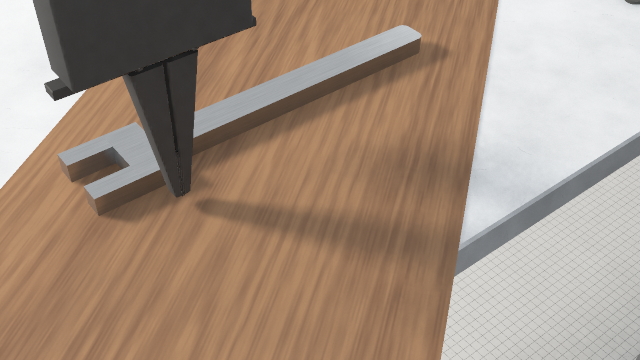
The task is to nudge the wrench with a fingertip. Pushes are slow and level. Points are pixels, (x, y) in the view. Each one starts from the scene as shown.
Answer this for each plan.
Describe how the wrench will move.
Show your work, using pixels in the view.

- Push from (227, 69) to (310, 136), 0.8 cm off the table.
Center of mass: (251, 108)
Looking along the push, its line passes 1.4 cm left of the center of mass.
Pushing on the left turns it clockwise.
Answer: It slides, and turns clockwise by about 25° (seen from above).

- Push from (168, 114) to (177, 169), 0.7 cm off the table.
Center of mass: (251, 108)
Looking along the push, its line passes 6.0 cm right of the center of mass.
Pushing on the right turns it counterclockwise.
Answer: It slides, and turns counterclockwise by about 15° (seen from above).

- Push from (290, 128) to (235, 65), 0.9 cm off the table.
Center of mass: (251, 108)
Looking along the push, its line passes 1.2 cm right of the center of mass.
Pushing on the right turns it counterclockwise.
Answer: It slides, and turns counterclockwise by about 20° (seen from above).

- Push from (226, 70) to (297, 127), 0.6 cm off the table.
Center of mass: (251, 108)
Looking along the push, its line passes 1.4 cm left of the center of mass.
Pushing on the left turns it clockwise.
Answer: It slides, and turns clockwise by about 20° (seen from above).

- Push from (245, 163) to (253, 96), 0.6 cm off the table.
Center of mass: (251, 108)
The line of the push goes through the center of mass.
That leaves almost no lever to turn it.
Answer: It slides along with almost no turn.
